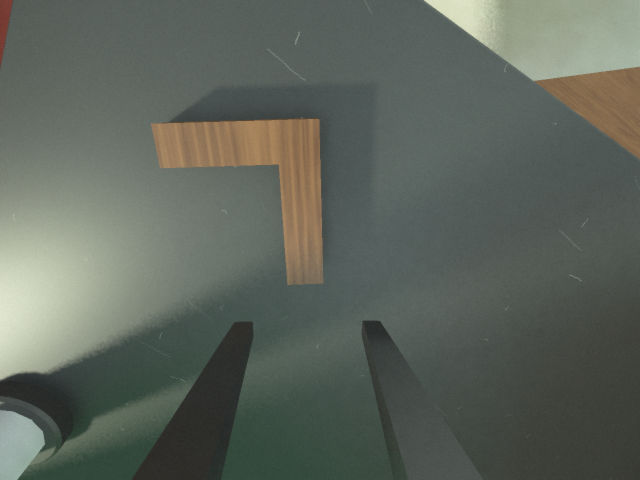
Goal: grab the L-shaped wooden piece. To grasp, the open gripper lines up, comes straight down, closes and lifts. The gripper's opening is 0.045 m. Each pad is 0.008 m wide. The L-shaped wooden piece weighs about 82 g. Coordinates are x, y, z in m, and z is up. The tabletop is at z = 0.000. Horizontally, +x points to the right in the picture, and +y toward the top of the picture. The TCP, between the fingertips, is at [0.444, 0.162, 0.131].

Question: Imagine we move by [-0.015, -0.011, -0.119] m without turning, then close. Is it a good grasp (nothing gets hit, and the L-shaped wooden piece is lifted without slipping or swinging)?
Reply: No.
